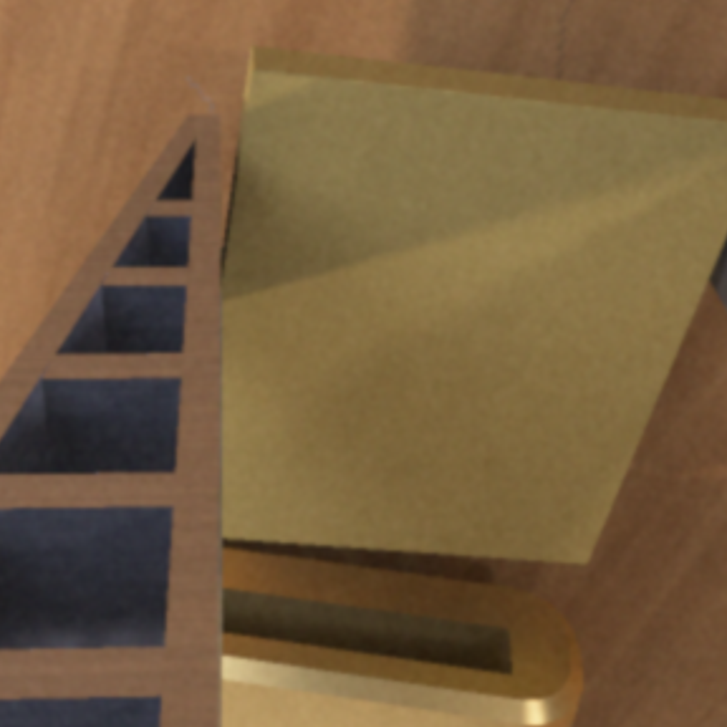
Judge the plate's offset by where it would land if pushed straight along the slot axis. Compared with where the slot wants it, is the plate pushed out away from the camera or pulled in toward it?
Pushed out
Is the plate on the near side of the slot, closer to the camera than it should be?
No
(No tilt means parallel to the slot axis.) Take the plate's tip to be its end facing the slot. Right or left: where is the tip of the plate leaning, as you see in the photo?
left
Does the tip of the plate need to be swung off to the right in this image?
Yes.
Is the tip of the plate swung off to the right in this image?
No.
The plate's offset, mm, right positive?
9 mm
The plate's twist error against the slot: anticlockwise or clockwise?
The twist error is anticlockwise.
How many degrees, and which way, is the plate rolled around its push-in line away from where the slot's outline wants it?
9° counterclockwise.
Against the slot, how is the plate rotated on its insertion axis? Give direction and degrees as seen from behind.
Anticlockwise 9°
